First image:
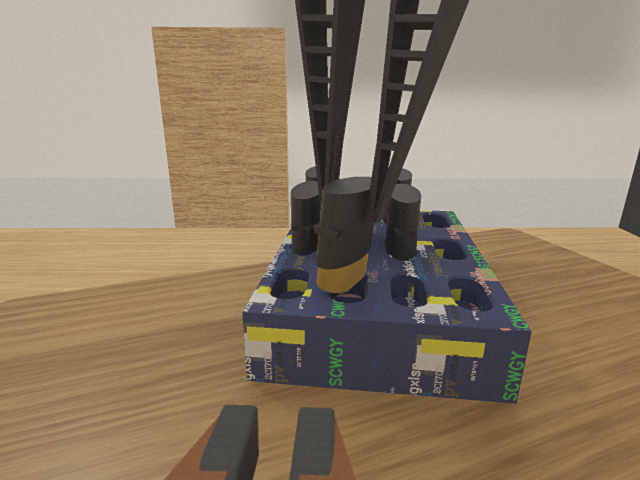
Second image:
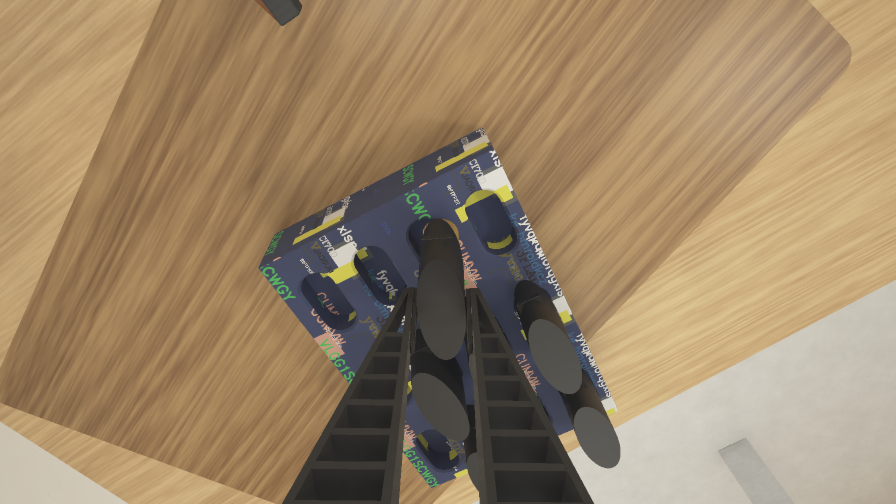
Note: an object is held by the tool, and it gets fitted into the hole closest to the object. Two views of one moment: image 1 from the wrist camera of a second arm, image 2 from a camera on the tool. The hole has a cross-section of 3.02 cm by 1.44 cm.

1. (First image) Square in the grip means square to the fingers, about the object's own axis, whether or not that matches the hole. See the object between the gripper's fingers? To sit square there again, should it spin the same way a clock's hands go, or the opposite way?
It should spin the same way as a clock's hands, by 5.8°.
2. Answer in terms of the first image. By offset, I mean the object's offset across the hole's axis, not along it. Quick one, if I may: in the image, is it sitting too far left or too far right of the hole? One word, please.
left
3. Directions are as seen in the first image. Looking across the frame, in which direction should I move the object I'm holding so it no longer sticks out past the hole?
To the right.
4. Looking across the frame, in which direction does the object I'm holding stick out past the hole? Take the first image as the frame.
To the left.
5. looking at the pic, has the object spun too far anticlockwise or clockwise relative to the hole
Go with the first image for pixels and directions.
clockwise
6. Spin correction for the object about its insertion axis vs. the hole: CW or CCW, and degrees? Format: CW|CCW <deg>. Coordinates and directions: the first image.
CCW 21.8
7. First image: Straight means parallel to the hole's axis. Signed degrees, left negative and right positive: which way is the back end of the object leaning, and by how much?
+5.0°
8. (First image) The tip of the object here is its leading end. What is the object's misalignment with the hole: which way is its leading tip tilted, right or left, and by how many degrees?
Left, 5.0 degrees
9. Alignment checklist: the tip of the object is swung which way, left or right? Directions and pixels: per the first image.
left
